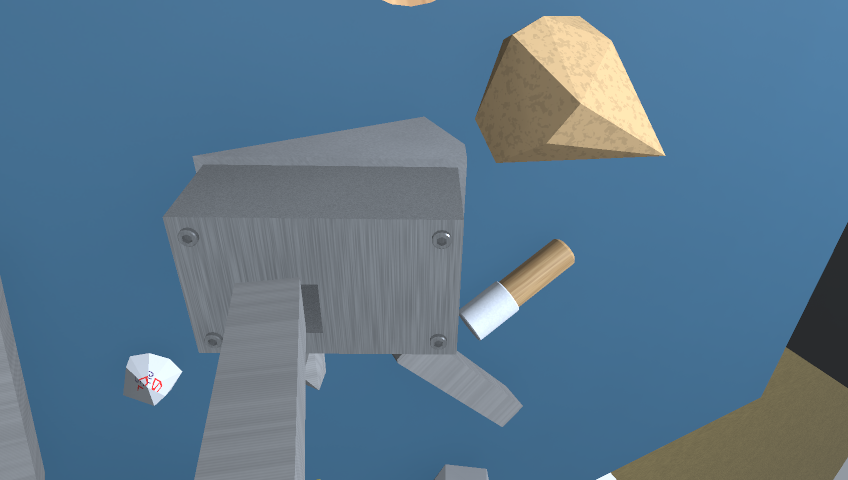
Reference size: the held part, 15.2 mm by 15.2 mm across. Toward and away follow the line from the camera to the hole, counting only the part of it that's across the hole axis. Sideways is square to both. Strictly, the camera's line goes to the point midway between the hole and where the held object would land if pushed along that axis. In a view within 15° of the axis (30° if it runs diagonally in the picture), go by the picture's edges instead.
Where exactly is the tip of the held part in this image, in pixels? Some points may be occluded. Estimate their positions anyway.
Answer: (271, 304)

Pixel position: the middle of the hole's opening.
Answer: (289, 309)

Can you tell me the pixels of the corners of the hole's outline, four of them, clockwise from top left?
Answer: (253, 284), (317, 284), (323, 333), (262, 332)

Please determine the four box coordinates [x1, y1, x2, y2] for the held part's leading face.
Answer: [239, 278, 302, 328]

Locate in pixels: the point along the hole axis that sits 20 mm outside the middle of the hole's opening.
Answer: (273, 360)

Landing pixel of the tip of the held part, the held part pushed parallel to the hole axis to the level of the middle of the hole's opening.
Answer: (283, 272)

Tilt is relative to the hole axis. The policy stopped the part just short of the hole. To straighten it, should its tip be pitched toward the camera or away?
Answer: Its tip should be pitched toward the camera.

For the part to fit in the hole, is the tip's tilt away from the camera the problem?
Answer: Yes

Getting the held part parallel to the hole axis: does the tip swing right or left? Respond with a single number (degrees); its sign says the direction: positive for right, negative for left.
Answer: 8

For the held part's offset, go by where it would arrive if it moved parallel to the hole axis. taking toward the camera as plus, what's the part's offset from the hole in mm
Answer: +12 mm

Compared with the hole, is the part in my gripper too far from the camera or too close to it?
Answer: It's too close to the camera.
